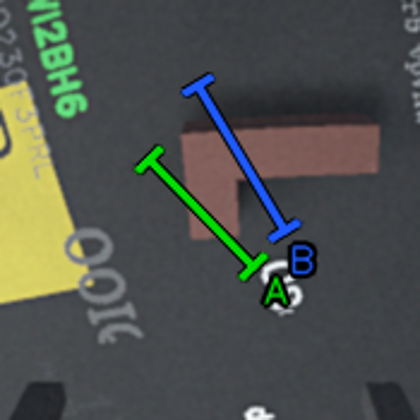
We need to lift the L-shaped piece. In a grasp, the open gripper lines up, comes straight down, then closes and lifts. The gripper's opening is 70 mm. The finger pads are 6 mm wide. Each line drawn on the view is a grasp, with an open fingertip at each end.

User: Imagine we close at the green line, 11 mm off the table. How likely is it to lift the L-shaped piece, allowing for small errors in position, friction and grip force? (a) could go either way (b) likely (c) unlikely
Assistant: c
